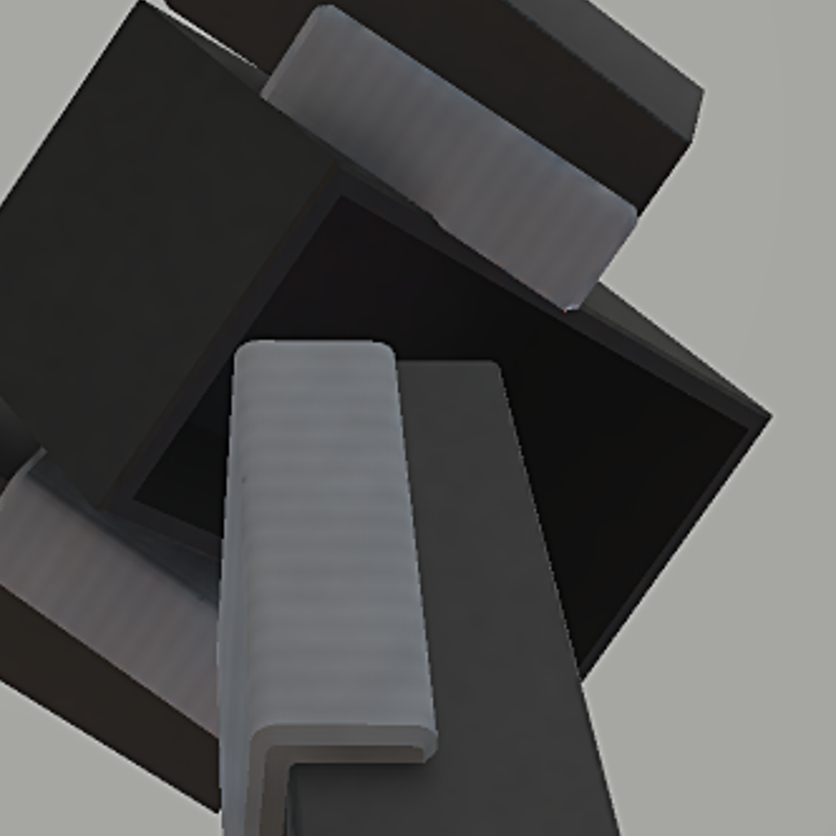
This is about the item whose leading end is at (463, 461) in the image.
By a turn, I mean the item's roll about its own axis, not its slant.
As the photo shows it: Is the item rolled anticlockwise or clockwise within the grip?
Clockwise
